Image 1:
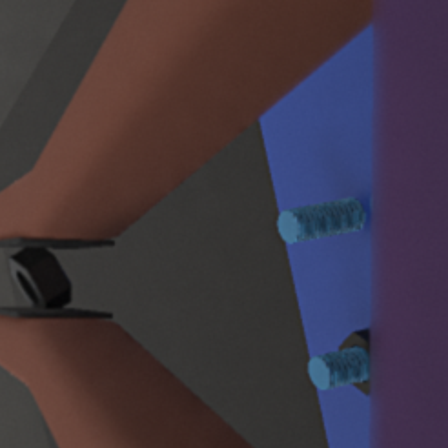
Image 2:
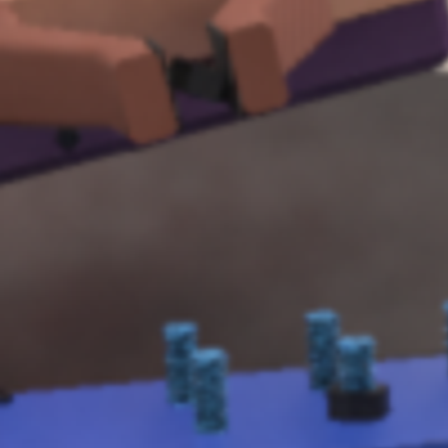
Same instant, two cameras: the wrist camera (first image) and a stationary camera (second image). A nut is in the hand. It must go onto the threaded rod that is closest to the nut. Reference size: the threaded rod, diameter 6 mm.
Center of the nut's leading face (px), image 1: (54, 271)
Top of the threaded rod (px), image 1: (287, 226)
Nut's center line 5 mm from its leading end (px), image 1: (28, 287)
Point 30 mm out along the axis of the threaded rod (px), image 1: (124, 257)
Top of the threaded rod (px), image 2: (208, 353)
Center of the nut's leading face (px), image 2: (194, 94)
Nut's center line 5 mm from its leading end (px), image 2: (203, 65)
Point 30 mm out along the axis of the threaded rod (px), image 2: (200, 173)
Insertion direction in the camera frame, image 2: [0.04, 0.98, 0.17]
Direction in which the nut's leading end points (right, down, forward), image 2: [-0.31, 0.94, 0.12]
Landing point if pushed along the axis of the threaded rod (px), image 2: (206, 351)
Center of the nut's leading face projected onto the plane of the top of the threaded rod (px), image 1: (294, 225)
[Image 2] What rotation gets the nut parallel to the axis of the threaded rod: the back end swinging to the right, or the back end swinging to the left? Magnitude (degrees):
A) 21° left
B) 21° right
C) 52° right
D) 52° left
A
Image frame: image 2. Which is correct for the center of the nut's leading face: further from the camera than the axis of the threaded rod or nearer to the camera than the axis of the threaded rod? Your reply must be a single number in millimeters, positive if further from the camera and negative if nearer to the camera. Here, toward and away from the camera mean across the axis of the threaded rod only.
2.0
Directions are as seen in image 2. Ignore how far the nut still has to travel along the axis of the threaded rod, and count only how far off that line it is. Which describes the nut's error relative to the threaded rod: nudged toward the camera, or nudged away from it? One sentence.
It's nudged away from the camera.
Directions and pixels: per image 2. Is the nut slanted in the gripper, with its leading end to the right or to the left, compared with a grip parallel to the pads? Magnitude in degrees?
Unclear from this view: somewhere between 44° left and 10° left. A closer look or another angle would help.
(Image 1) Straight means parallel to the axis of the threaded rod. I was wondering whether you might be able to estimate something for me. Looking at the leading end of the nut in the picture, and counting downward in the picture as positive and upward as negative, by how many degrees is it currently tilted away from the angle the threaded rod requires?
-21°
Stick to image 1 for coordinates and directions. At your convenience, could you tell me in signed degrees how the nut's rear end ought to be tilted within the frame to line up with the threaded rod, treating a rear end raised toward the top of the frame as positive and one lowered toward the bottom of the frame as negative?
+21°
